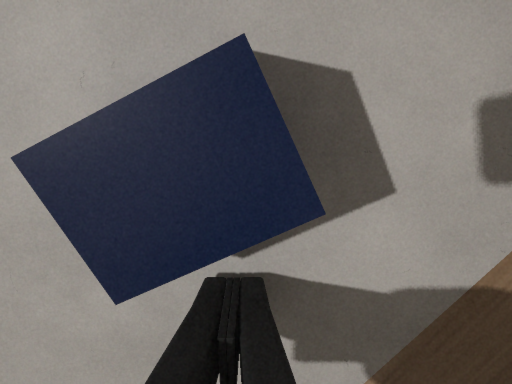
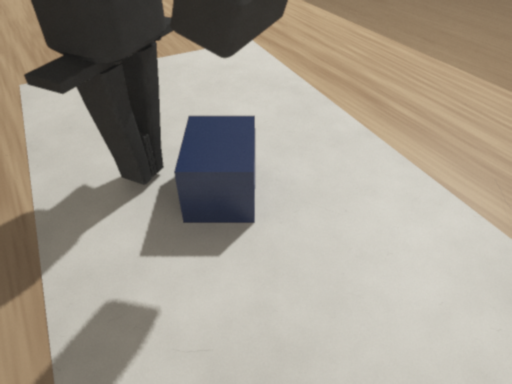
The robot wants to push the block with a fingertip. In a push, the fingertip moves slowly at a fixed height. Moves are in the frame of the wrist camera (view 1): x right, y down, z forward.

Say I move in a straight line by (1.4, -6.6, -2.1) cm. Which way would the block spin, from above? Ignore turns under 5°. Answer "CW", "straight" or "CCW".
CCW
